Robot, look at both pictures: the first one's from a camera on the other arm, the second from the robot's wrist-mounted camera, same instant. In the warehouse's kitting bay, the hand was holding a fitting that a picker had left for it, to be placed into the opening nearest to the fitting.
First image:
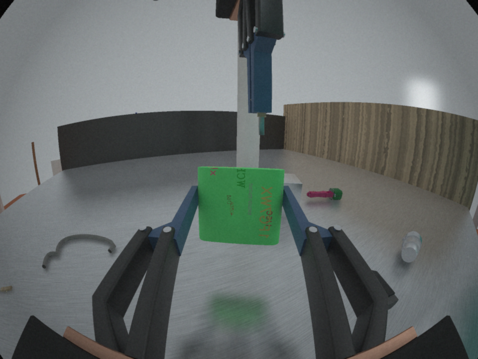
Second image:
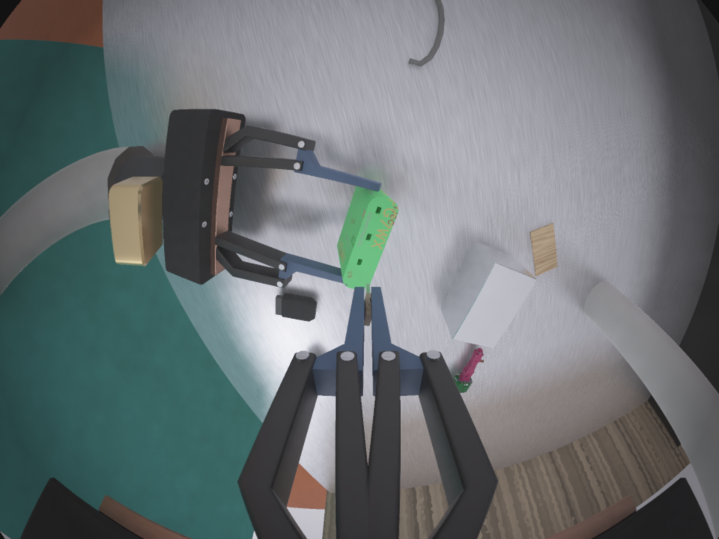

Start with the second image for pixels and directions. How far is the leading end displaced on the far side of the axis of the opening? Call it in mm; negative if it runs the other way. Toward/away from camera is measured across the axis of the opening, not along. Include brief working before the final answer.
The second image: leading end at (367, 286), opening at (359, 262)
The first image: leading end at (261, 134), opening at (257, 168)
Let g be the gap along the axis, d the offset away from the second image's camera, and s the offset to the right in the second image
s ≈ 0.2 mm
In the second image it looks 14.5 mm out along the axis: 0.47 g + 0.88 d = 14.5
In the first image it looks 25.3 mm out along the axis: 1.0 g + 0.03 d + 0.04 s = 25.3
Solving: g = 25.2 mm, d = 3.0 mm
Final answer: 3.0
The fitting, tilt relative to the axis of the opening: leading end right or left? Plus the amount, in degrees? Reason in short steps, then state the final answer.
Leading end at (367, 286)
30 mm back along its center line: (367, 314)
If it were straight, that would be at (377, 318)
The difference has a component of 8.5 px left
At about 2.08 px/mm, that's 8.5 / 2.08 = 4.1 mm
Its rear end leans asin(4.1 / 30) = 8° that way, so its leading end points right
Final answer: Right, 8 deg
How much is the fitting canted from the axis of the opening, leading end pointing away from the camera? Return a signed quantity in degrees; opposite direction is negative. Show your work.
If it were straight, the fitting would be seen about 33° from end-on
It's seen about 27° from end-on
Its rear end leans 33 - 27 = 6° toward the camera, so its leading end points away from the camera
Final answer: 6
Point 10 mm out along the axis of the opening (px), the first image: (257, 155)
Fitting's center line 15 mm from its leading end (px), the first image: (261, 115)
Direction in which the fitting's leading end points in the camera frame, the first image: [0.01, 0.95, 0.32]
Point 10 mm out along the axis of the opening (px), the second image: (361, 269)
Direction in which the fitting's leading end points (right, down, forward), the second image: [0.02, -0.44, 0.90]
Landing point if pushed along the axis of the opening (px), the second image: (361, 266)
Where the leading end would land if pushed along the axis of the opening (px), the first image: (260, 168)
